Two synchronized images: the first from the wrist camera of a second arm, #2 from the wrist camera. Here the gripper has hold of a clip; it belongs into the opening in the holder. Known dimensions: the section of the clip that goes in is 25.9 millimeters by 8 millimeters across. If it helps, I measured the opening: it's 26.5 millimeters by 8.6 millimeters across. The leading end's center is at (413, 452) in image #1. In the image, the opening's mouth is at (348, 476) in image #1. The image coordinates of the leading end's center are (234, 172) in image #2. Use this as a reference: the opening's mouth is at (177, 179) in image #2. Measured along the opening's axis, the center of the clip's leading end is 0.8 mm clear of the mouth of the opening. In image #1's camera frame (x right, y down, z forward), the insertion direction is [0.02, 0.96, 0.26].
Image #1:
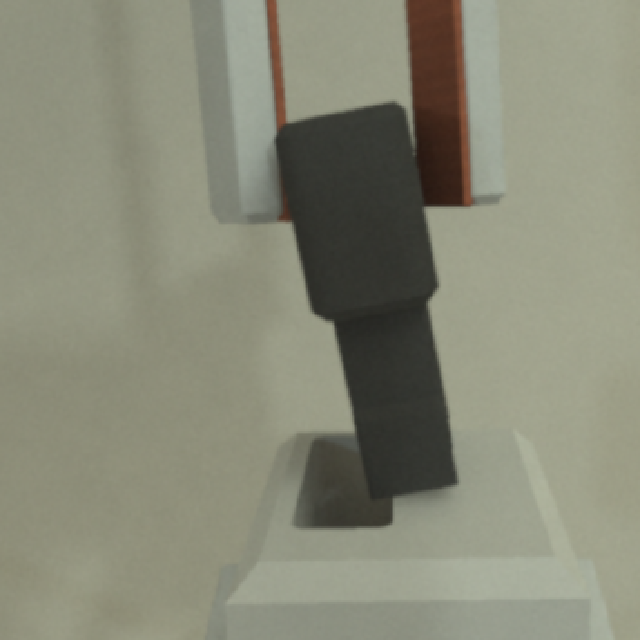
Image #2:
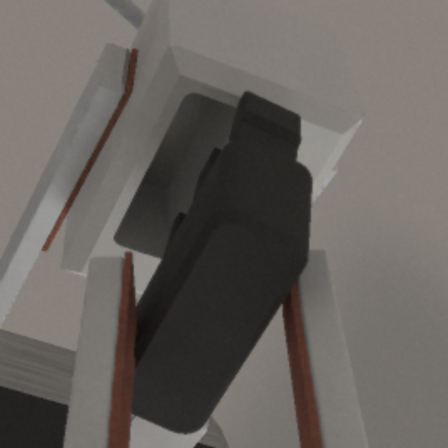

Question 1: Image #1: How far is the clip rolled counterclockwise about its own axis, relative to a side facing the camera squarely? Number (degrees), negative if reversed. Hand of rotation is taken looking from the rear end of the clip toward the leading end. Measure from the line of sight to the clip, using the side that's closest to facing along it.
-3
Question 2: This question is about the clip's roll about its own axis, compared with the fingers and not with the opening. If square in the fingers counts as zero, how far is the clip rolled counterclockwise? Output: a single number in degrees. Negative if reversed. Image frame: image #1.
-26
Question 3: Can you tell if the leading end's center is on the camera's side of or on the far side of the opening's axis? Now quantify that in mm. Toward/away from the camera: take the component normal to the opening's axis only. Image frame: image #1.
far side, 4.4 mm
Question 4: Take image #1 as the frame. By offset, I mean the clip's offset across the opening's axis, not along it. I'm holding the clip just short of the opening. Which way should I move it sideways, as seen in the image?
Left.
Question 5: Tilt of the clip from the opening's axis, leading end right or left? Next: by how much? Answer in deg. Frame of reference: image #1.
right, 10°
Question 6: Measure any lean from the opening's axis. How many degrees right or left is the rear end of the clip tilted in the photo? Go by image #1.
10° left.
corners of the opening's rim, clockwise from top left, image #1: (313, 436), (394, 435), (393, 528), (289, 529)
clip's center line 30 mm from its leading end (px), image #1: (352, 147)
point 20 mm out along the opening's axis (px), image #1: (341, 267)
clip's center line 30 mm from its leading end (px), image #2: (207, 315)
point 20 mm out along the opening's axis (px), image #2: (179, 278)
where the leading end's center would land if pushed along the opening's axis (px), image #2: (234, 169)
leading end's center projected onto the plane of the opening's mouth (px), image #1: (413, 460)
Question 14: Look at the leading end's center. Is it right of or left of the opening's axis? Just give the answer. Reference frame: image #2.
right
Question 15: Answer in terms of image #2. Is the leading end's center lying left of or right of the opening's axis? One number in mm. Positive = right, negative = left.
7.6
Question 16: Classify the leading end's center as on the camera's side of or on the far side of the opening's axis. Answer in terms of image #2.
camera's side
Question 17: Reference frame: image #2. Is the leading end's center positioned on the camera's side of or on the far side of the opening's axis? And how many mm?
camera's side, 1.2 mm
